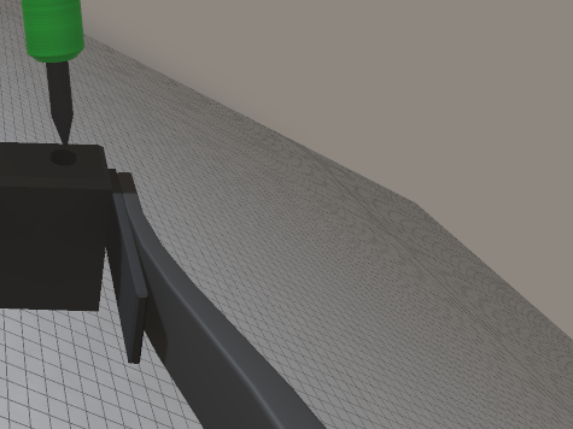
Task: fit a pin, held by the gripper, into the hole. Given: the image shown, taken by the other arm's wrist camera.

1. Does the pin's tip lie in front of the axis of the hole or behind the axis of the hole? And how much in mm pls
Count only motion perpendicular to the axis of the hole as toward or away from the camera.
1 mm behind

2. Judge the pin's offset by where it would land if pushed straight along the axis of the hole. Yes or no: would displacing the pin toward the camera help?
Yes

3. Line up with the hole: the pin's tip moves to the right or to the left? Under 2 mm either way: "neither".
neither

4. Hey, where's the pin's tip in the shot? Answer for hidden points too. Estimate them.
(65, 146)

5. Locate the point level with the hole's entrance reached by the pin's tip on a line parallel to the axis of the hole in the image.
(65, 154)

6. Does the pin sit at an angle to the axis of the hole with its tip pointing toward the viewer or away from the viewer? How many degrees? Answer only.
13 degrees toward

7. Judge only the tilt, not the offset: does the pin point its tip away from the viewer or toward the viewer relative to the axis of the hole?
Toward

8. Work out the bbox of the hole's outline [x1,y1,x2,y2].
[49, 149, 77, 165]

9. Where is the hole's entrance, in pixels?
(63, 157)

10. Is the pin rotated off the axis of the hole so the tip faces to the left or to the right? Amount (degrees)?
10 degrees right

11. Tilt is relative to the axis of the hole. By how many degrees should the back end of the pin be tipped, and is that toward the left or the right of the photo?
10°, toward the right.
